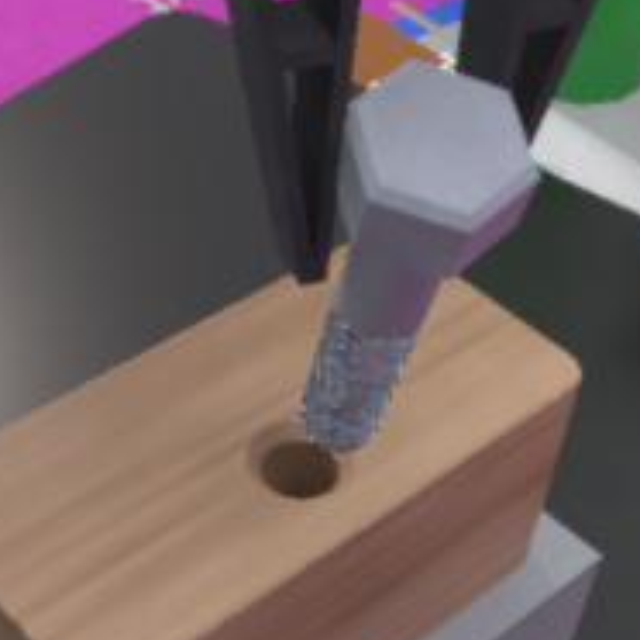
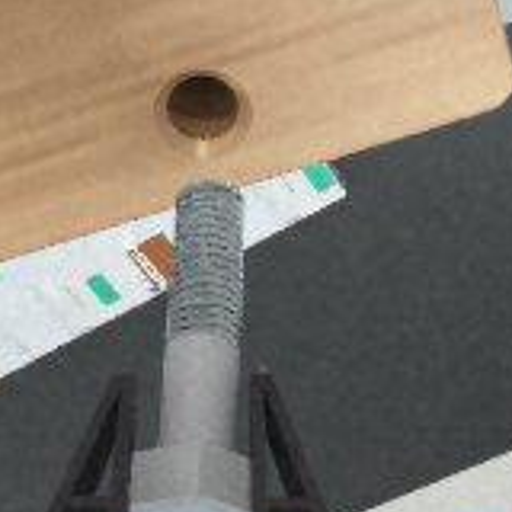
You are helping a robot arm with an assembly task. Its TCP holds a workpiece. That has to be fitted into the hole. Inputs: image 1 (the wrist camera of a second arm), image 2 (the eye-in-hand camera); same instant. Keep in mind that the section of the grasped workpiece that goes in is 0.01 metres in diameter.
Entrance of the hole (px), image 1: (300, 459)
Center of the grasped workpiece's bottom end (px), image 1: (338, 417)
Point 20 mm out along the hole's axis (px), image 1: (311, 339)
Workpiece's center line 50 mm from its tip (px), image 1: (439, 146)
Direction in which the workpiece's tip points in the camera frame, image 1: [-0.15, 0.32, 0.94]
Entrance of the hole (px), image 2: (202, 114)
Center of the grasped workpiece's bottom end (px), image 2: (211, 200)
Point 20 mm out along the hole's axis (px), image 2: (200, 186)
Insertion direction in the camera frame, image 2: [0.00, -0.60, 0.80]
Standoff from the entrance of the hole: 13.0 mm
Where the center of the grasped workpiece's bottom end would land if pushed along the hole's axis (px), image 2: (212, 153)
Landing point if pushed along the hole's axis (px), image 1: (329, 491)
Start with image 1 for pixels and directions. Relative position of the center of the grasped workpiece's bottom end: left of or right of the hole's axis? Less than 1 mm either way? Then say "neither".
Right
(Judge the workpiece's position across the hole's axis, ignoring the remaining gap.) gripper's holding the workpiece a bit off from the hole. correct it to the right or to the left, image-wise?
to the left
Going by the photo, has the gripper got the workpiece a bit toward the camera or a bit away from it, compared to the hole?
A bit toward the camera, 5.2 mm.
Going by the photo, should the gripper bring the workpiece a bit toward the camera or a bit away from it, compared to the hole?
A bit away from the camera, 5.2 mm.
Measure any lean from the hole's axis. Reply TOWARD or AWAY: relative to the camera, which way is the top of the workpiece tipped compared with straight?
TOWARD
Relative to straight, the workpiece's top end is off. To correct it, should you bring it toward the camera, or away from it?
away
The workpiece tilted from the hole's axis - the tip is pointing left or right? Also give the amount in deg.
Left, 7°
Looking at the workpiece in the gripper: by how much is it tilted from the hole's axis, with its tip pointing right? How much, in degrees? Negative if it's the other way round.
-7
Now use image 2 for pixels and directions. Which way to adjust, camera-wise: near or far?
Near.
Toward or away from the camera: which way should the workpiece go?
Toward the camera
